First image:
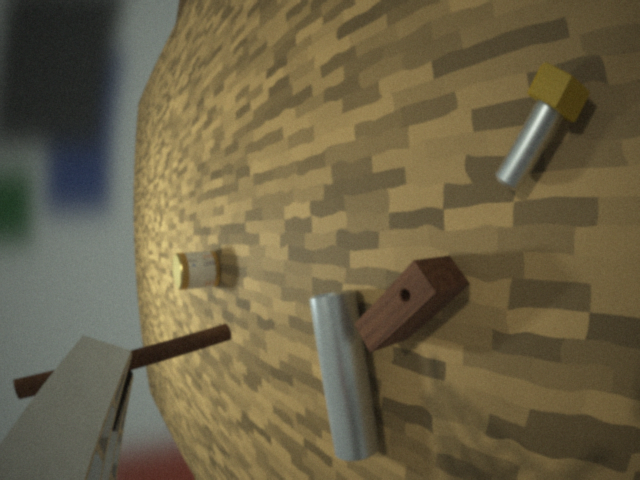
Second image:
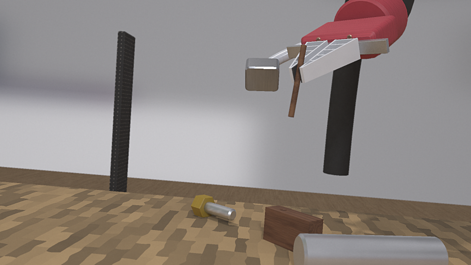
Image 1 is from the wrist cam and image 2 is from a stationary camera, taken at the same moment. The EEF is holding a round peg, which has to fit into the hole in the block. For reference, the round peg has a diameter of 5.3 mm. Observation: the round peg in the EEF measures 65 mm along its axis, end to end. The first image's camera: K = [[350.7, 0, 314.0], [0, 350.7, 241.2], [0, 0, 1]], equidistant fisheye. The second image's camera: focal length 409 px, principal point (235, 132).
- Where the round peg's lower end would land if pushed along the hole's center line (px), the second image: (283, 209)
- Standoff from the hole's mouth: 83.4 mm
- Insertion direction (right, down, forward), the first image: [0.81, -0.04, 0.59]
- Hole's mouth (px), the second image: (283, 209)
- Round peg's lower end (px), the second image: (290, 116)
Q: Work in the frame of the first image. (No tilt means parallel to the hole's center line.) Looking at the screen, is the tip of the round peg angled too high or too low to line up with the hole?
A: Too high
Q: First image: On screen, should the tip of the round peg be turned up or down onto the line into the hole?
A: down
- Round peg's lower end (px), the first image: (227, 331)
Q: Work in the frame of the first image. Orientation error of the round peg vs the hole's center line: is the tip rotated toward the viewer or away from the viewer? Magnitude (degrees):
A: Away, 4°
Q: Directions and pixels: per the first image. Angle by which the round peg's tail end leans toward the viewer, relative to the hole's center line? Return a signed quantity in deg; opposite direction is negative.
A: 4
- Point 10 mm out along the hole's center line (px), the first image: (390, 298)
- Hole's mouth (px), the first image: (404, 295)
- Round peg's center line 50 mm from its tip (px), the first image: (67, 377)
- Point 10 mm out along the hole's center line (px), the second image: (284, 198)
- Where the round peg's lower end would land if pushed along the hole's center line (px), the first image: (405, 296)
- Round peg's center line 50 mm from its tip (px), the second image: (300, 61)
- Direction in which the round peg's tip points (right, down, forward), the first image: [0.74, -0.15, 0.66]
